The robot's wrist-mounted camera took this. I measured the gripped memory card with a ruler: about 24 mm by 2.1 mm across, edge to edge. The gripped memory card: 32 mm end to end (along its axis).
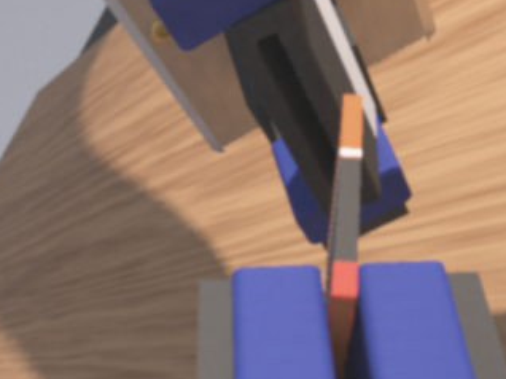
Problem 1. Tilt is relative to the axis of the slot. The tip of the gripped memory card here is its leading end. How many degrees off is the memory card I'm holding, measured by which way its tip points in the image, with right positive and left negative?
2°
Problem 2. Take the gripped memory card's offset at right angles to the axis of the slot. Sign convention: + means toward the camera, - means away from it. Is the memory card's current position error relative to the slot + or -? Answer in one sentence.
The error is -.
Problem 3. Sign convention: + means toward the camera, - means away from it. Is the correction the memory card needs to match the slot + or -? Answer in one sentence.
The correction is +.
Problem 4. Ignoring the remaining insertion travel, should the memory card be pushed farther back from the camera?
No.
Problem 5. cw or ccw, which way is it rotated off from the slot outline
cw
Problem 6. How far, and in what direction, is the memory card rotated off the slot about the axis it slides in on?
27 degrees clockwise
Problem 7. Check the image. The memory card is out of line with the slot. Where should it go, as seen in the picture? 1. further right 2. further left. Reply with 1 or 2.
2
